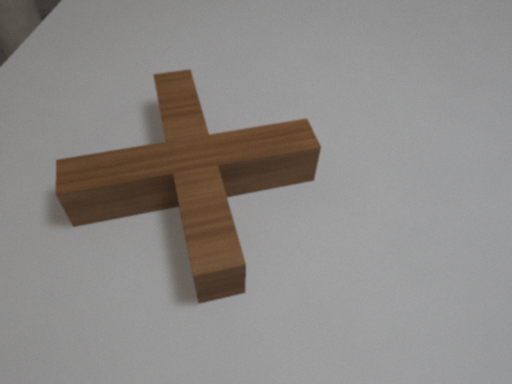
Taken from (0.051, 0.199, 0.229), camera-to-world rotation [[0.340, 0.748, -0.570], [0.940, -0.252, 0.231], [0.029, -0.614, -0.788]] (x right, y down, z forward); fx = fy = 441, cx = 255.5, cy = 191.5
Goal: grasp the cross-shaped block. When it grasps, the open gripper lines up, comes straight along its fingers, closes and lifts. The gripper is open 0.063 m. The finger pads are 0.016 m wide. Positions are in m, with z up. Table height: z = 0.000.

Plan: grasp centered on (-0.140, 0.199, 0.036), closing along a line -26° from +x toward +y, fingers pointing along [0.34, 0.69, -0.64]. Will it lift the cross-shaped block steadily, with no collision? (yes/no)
no
